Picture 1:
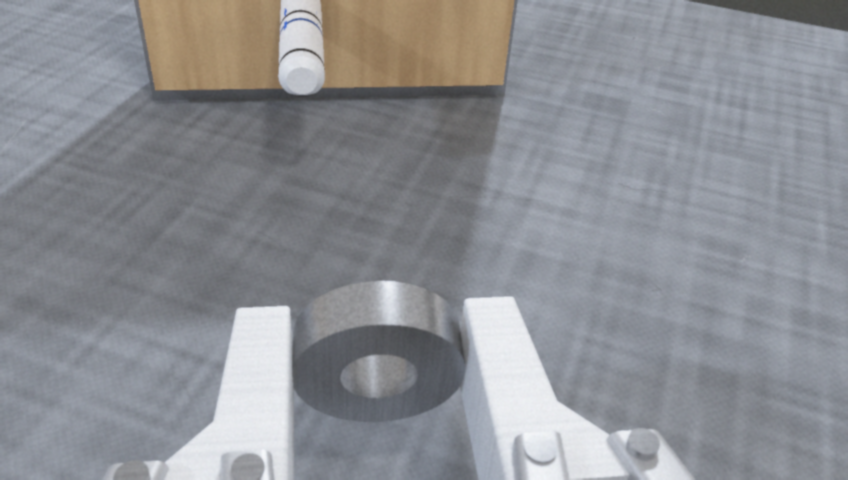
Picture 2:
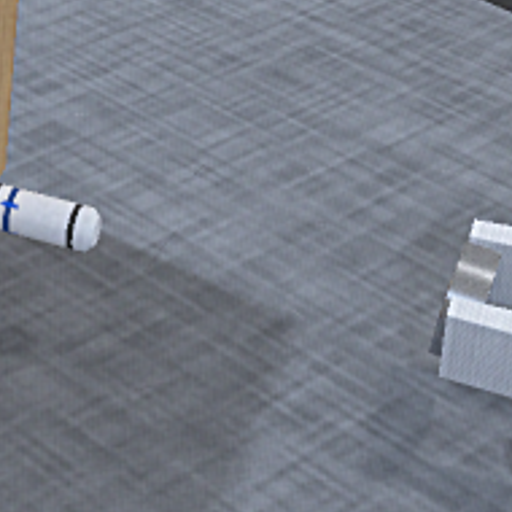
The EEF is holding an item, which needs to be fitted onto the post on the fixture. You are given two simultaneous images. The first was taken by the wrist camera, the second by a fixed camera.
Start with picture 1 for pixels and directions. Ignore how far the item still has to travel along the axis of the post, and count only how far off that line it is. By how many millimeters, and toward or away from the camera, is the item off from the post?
1.1 mm away from the camera.

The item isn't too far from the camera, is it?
Yes, it is.

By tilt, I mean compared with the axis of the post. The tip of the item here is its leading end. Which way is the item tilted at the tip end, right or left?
Right

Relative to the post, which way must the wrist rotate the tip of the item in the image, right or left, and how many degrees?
Left, 2 degrees

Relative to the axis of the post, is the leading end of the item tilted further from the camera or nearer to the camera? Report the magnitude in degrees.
nearer, 6°

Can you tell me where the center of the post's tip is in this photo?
(301, 80)

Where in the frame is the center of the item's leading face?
(376, 333)

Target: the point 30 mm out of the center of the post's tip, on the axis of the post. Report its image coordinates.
(302, 146)

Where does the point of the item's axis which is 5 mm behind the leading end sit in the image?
(378, 356)

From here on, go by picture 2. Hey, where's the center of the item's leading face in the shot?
(446, 296)

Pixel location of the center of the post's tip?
(96, 231)

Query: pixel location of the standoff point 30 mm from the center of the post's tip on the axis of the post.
(207, 260)

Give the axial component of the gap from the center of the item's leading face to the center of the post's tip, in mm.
88.9 mm

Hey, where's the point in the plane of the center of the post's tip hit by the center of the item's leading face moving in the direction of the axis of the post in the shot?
(110, 210)

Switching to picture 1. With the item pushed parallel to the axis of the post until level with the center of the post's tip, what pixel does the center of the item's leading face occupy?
(351, 82)

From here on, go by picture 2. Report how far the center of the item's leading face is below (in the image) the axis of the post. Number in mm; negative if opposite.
-6.4

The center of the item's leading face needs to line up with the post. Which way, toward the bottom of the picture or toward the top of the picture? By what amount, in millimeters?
down, 6.4 mm
